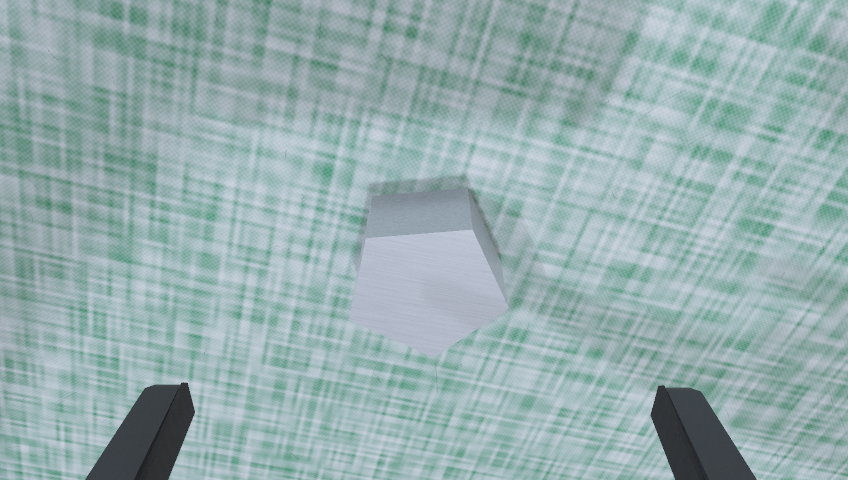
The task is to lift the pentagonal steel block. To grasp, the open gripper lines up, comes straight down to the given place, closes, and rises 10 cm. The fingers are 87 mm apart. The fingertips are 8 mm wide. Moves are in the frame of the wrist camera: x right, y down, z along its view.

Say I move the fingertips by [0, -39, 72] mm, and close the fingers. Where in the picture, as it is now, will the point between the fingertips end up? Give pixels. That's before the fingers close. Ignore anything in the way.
[422, 208]

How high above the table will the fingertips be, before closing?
16 mm

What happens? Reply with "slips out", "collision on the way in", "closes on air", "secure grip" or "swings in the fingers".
slips out

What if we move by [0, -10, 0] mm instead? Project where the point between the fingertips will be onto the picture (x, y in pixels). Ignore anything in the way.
[422, 344]

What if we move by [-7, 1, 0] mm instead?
[383, 401]

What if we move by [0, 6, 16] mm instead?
[423, 408]

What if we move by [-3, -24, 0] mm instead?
[406, 270]
